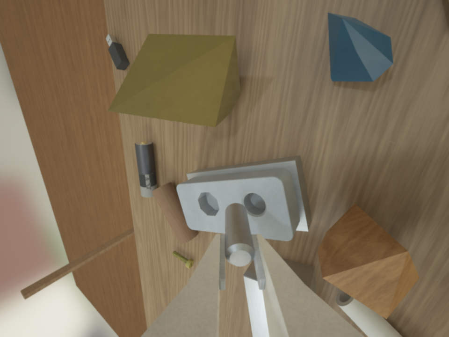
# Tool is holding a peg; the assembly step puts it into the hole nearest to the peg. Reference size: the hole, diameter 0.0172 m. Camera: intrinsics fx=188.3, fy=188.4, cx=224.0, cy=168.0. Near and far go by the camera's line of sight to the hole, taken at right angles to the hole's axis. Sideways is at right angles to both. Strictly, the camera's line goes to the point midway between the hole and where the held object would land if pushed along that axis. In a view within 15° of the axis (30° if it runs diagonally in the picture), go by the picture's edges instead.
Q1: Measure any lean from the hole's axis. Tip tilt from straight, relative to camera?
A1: 19° away from the camera.

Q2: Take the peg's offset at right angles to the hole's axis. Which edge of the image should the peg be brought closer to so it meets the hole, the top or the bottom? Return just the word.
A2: bottom

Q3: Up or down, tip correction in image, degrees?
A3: Down 27°

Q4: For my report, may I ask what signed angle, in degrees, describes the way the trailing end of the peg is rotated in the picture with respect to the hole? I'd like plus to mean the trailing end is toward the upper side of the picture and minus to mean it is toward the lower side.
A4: -27°

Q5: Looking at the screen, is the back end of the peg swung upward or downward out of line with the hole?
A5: downward
